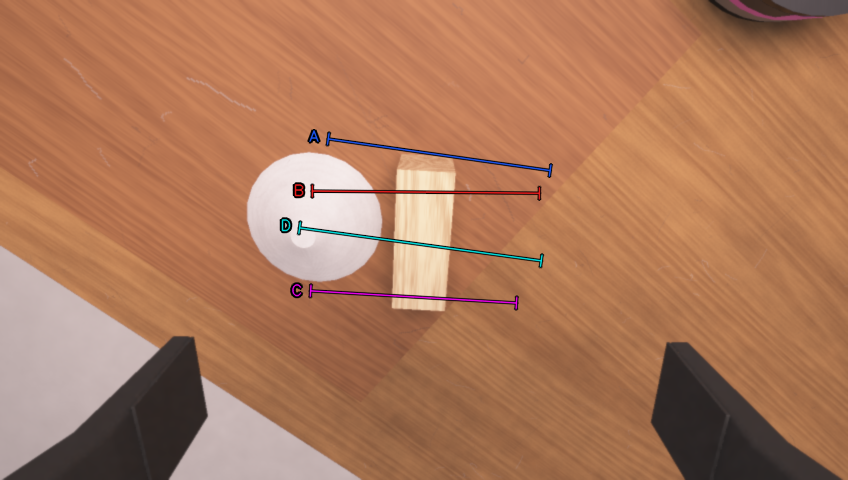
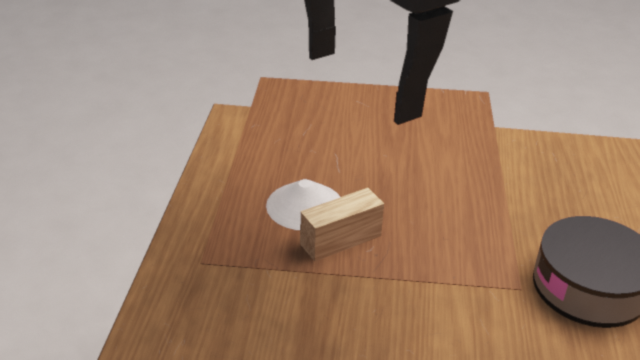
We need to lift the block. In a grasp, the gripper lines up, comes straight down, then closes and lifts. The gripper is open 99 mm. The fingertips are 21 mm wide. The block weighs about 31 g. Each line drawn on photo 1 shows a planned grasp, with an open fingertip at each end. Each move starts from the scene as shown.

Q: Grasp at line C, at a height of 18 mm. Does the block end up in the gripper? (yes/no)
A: yes

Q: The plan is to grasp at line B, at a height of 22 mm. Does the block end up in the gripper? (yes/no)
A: yes

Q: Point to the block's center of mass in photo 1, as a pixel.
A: [422, 230]
